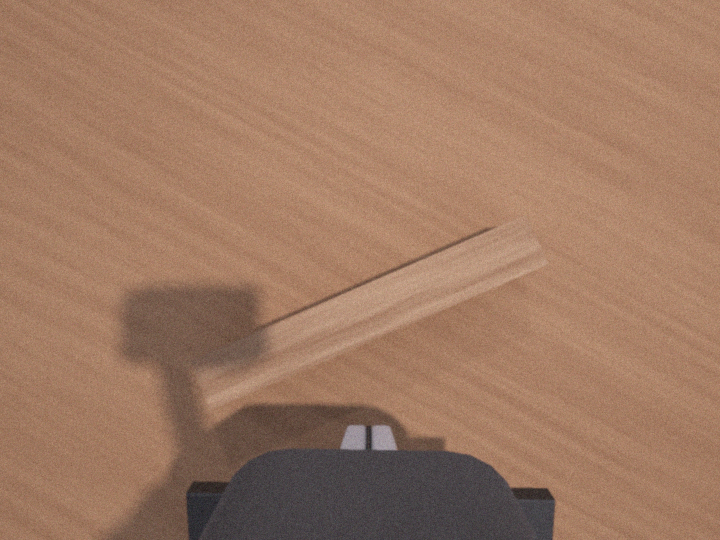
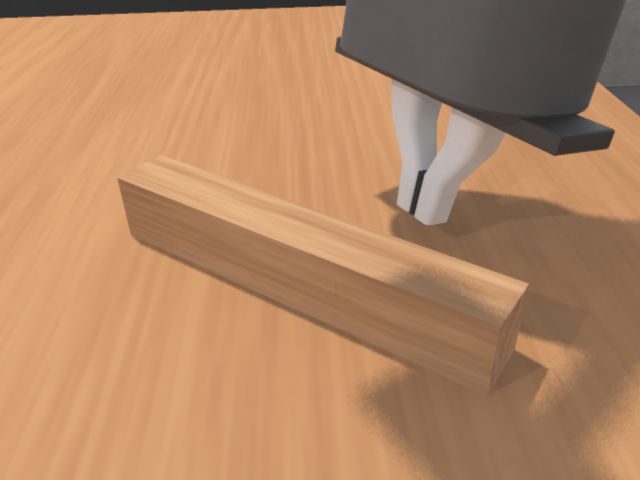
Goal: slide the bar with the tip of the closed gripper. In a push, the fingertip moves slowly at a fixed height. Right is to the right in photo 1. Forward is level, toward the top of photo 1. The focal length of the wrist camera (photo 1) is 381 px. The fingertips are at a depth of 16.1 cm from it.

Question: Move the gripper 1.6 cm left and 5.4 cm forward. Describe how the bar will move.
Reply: It slides, and turns clockwise by about 20° (seen from above).
